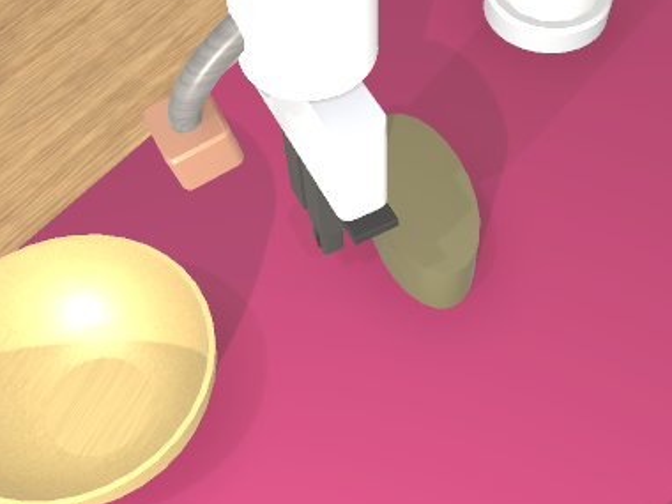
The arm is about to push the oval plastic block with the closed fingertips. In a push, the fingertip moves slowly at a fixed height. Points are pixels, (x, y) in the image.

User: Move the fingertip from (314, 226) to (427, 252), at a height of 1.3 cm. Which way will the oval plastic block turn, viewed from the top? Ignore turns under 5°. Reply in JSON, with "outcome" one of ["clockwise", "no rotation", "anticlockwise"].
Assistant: {"outcome": "anticlockwise"}
